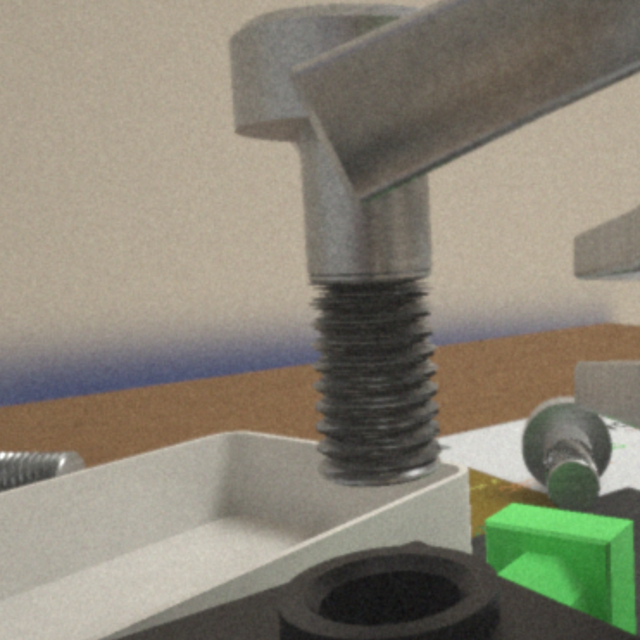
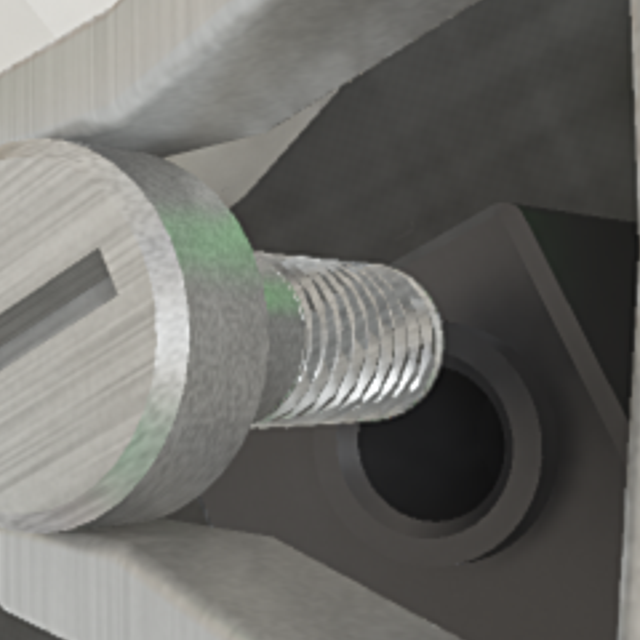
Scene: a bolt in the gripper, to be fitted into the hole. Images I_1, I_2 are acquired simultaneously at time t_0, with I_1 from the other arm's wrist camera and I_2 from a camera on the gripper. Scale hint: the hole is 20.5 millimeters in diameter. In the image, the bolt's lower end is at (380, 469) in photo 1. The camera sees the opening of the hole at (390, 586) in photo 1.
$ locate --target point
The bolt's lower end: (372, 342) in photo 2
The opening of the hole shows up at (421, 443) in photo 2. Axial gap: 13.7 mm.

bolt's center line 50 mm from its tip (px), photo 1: (364, 151)
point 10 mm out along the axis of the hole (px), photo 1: (386, 519)
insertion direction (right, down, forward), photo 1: [0.04, 1.00, 0.08]
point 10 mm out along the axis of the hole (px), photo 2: (382, 446)
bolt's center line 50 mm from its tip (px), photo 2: (125, 337)
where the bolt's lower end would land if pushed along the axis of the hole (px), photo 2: (426, 343)
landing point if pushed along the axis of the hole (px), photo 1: (385, 553)
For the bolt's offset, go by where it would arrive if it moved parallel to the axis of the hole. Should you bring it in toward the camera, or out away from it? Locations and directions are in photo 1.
In toward the camera
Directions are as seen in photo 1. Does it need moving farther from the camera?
No.
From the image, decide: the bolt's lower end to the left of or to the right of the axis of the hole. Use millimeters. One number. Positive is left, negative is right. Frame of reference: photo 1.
1
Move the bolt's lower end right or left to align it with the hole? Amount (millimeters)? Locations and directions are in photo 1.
right, 1 mm
